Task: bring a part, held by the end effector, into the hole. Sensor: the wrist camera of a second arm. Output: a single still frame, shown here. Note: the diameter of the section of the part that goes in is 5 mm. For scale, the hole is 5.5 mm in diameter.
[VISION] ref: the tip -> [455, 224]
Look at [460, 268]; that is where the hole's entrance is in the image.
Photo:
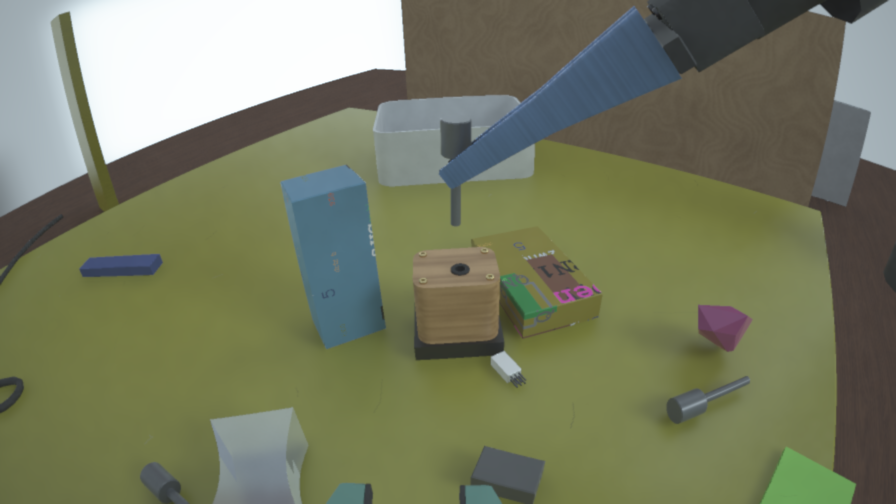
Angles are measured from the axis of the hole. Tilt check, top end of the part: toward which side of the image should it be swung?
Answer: Left
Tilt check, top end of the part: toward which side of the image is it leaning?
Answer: Right
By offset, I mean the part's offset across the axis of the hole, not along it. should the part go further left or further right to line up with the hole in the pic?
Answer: further right
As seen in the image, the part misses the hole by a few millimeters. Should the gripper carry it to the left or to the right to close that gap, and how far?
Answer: To the right, 1.5 mm
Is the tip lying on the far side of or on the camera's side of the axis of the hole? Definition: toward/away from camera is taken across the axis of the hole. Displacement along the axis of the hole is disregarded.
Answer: camera's side
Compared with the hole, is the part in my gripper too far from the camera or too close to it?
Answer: It's too close to the camera.
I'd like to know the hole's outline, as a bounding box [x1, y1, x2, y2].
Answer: [454, 265, 465, 271]
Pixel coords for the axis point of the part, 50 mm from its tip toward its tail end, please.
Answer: [455, 127]
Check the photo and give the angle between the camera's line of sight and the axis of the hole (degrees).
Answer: 56°
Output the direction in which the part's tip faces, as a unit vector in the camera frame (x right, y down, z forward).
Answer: [0.01, 0.84, 0.54]
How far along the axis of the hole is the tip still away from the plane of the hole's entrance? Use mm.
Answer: 27.2 mm
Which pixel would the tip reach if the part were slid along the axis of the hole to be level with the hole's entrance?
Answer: [457, 270]
